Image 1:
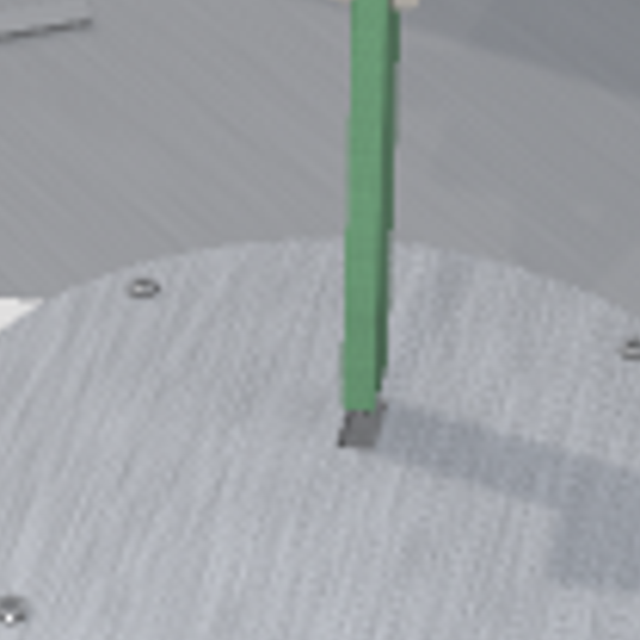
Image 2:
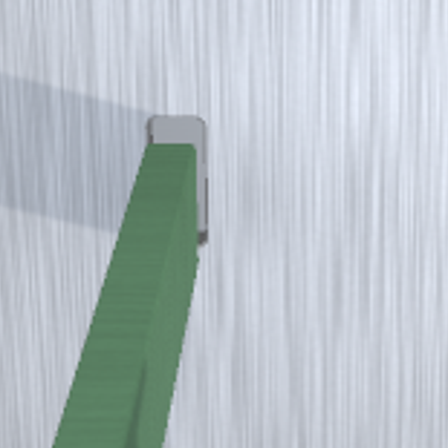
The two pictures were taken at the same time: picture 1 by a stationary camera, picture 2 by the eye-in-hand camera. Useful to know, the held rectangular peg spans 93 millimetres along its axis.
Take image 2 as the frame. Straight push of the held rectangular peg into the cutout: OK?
Yes. It's lined up and straight, so guide it straight in.
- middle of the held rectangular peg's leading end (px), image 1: (364,388)
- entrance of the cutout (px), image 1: (363,422)
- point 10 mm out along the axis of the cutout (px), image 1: (364,370)
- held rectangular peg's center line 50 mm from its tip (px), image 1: (373,115)
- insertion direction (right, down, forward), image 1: [-0.06, 0.79, 0.61]
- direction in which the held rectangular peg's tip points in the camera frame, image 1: [-0.06, 0.79, 0.61]
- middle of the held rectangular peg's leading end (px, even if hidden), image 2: (172,204)
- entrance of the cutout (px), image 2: (177,183)
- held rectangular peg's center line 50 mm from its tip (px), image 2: (124,400)
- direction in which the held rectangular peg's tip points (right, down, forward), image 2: [0.03, -0.39, 0.92]
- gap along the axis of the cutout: 6.3 mm
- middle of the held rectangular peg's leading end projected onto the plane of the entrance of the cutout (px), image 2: (177,185)
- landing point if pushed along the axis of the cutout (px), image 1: (363,421)
